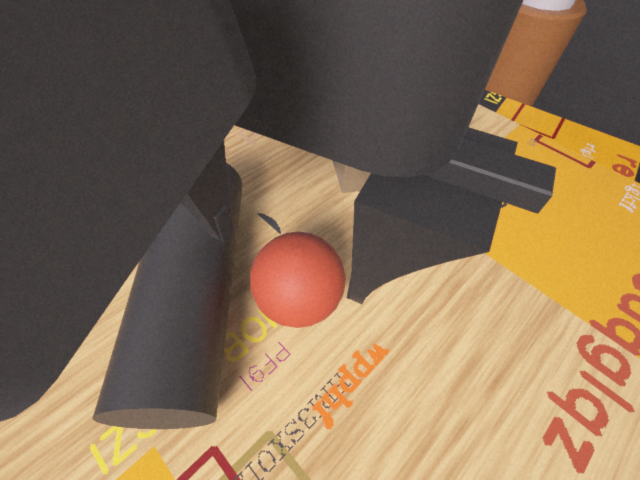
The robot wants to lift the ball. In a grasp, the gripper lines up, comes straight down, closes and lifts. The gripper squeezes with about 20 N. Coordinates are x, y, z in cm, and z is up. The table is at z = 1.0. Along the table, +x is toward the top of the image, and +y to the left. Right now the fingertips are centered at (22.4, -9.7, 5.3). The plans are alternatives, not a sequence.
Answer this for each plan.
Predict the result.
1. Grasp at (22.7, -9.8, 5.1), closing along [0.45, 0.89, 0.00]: It slips out of the fingers as they lift.
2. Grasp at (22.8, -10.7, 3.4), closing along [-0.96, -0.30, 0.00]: It's held firmly, and lifts cleanly.
